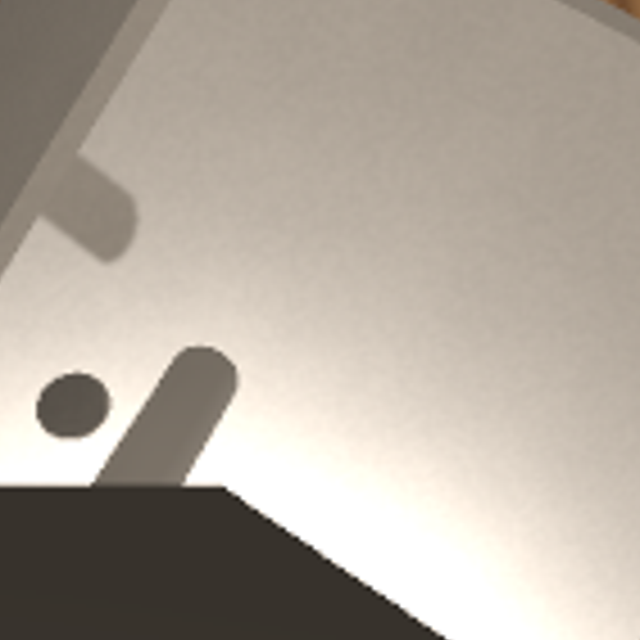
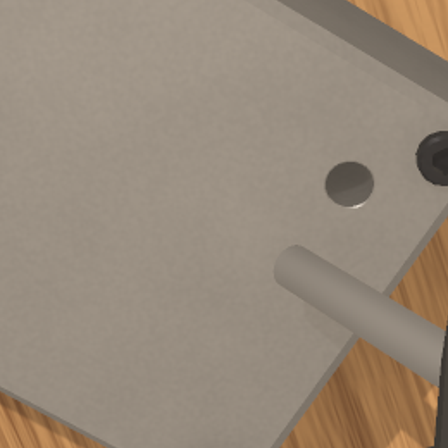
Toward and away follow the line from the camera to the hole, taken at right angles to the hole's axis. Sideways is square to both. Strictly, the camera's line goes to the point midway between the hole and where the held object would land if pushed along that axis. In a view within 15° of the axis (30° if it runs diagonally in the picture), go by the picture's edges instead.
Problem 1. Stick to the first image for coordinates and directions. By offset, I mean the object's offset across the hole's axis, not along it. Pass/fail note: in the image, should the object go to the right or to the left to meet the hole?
To the left
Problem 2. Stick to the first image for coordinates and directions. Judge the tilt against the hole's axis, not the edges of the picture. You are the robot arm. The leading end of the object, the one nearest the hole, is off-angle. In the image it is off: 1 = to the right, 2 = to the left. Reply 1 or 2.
1
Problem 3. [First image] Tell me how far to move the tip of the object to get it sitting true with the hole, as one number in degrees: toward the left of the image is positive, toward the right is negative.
26.9°
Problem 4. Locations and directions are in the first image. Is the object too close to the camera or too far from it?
Too close
